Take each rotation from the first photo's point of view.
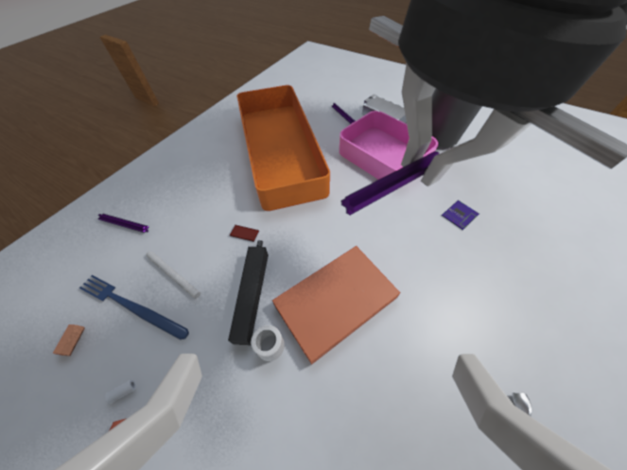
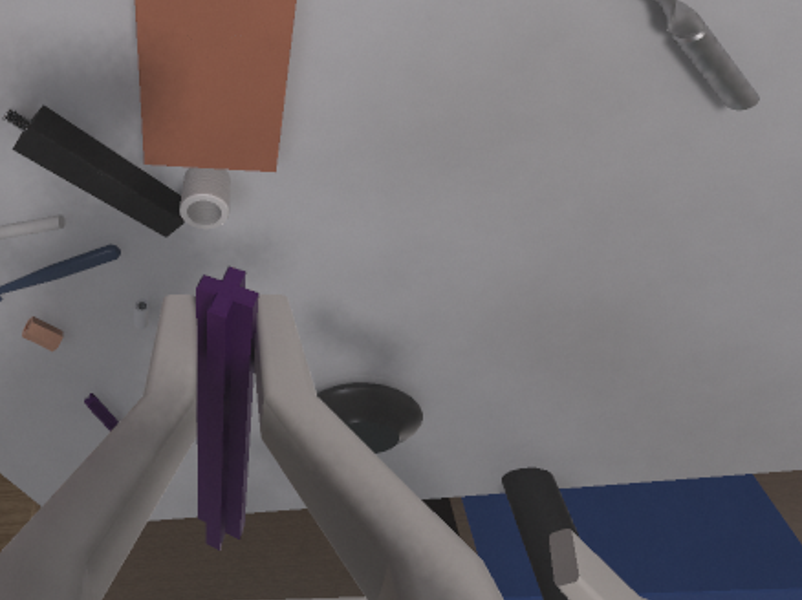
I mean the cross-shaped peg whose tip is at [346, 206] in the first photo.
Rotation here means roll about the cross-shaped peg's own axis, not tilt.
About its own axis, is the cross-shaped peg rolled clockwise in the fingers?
No
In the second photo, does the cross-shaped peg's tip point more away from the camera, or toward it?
Away
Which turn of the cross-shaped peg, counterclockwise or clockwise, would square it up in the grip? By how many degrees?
Clockwise, 23 degrees
